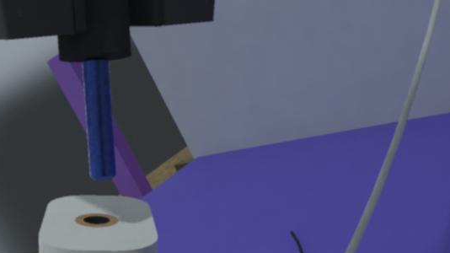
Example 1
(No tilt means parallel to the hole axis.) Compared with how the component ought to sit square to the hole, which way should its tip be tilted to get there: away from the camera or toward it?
Away from the camera
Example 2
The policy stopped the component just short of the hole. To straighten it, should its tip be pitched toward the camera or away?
Its tip should be pitched away from the camera.
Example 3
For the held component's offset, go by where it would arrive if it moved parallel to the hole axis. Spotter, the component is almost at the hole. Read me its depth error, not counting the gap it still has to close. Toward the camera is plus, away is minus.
+4 mm
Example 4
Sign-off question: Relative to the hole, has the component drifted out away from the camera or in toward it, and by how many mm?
In toward the camera, 4 mm
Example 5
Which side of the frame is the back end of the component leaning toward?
Left
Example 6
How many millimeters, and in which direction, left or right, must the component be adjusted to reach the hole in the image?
1 mm, left
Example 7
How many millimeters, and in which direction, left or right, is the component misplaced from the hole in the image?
1 mm, right
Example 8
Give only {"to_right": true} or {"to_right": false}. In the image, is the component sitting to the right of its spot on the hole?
{"to_right": true}
